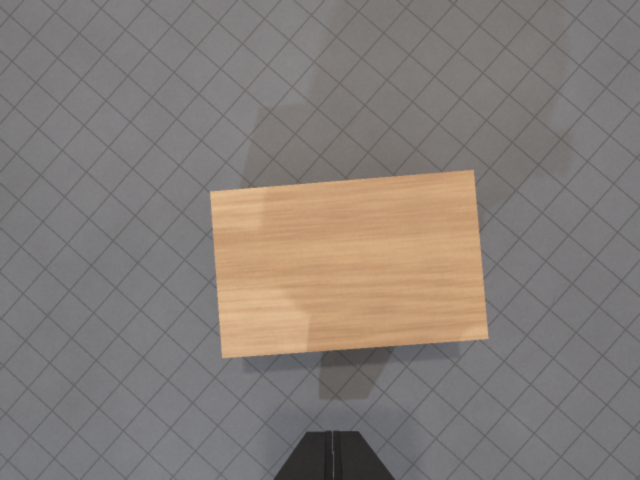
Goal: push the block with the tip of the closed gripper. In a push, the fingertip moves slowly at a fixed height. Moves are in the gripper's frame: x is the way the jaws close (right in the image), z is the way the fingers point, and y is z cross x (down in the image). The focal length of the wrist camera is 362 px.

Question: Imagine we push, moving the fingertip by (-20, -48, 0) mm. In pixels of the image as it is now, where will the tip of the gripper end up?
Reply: (274, 307)

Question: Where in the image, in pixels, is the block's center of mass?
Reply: (345, 262)

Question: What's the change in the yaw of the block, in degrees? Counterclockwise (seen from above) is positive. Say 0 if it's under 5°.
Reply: -19

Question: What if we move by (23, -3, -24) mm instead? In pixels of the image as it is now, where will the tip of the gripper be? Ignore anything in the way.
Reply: (413, 472)
